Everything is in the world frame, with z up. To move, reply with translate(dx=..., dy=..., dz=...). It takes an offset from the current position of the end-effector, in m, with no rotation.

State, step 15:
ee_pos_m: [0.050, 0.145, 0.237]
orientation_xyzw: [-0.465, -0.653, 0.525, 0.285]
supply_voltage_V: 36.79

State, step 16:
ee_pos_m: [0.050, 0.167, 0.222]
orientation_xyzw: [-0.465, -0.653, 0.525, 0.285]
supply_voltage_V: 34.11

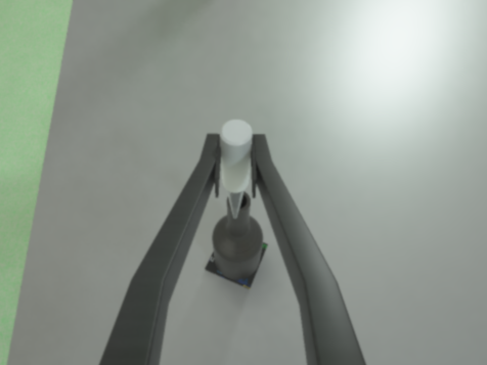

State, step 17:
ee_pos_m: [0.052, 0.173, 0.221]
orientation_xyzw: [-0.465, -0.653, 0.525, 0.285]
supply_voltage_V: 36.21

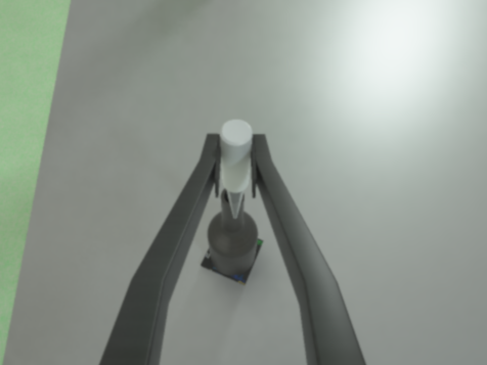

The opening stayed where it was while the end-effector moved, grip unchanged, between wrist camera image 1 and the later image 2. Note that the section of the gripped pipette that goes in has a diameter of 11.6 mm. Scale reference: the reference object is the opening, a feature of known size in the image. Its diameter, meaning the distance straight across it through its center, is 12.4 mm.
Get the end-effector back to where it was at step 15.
translate(dx=-0.002, dy=-0.028, dz=0.016)
